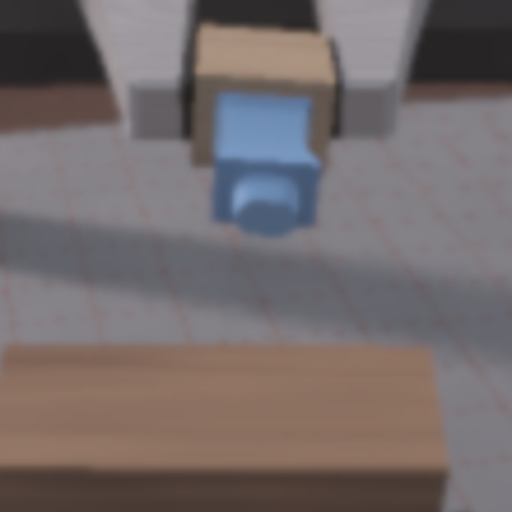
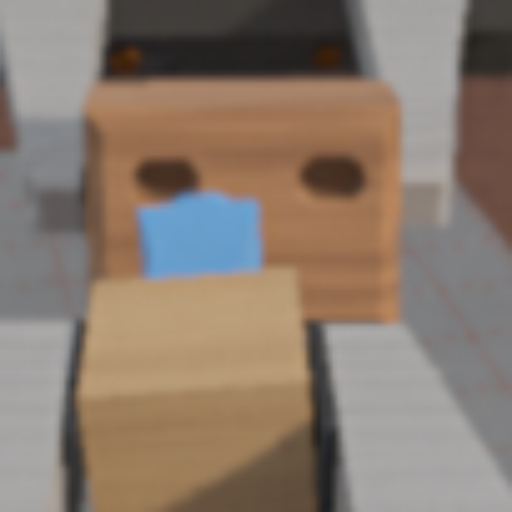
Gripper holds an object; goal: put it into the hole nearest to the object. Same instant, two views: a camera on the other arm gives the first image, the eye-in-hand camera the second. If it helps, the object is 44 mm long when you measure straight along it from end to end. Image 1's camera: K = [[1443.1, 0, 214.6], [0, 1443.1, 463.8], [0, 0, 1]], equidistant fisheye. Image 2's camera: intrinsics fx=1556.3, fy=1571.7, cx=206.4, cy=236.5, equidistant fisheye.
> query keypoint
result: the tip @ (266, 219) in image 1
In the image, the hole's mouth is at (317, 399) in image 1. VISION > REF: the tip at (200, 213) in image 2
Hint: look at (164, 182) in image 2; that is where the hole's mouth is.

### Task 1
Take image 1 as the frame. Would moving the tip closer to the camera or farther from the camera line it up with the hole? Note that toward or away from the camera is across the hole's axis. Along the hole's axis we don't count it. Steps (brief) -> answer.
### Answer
Image 1: tip at (266, 219), hole at (317, 399)
Image 2: tip at (200, 213), hole at (164, 182)
Let g be the gap along the axis, d the offset away from image 1's camera, and s the offset to the right in image 1
s ≈ -4.0 mm
In image 1 it looks 18.5 mm out along the axis: 0.65 g - 0.76 d - 0.02 s = 18.5
In image 2 it looks 2.6 mm out along the axis: 0.24 g + 0.97 d + 0.06 s = 2.6
Solving: g = 24.6 mm, d = -3.2 mm
Final answer: farther
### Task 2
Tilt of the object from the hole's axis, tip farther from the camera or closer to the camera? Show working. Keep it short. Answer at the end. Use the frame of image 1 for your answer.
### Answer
Tip at (266, 219)
30 mm back along its center line: (261, 112)
If it were straight, that would be at (262, 79)
The difference has a component of 31.8 px farther from the camera
At about 7.31 px/mm, that's 31.8 / 7.31 = 4.4 mm
Its back end leans asin(4.4 / 30) = 8° that way, so its tip points closer to the camera
Final answer: closer
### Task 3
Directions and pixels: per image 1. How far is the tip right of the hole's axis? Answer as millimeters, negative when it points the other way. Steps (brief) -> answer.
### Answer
Tip at (266, 219), hole at (317, 399)
Gap along the axis ≈ 24.4 mm
Pushed straight in, it lands at (270, 373)
Its miss has a component of 45.3 px left
Scale that way ≈ 11.29 px/mm
Offset = 45.3 / 11.29 = 4.0 mm
Final answer: -4.0
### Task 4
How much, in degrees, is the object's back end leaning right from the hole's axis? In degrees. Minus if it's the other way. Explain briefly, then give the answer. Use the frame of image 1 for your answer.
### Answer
Tip at (266, 219)
30 mm back along its center line: (261, 112)
If it were straight, that would be at (262, 79)
The difference has a component of 2.9 px left
At about 8.42 px/mm, that's 2.9 / 8.42 = 0.3 mm
Its back end leans asin(0.3 / 30) = 1° that way, so its tip points right
Final answer: -1
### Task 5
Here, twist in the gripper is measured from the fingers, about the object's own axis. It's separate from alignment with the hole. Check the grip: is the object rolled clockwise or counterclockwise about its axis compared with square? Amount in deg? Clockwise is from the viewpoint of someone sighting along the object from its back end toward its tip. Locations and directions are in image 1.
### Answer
counterclockwise, 5°
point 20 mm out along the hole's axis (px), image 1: (309, 268)
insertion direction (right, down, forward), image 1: [-0.01, 0.69, -0.73]
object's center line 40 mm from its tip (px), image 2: (199, 431)
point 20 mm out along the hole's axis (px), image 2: (158, 230)
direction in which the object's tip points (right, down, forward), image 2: [0.00, -0.41, 0.91]
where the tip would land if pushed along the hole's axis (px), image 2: (201, 155)
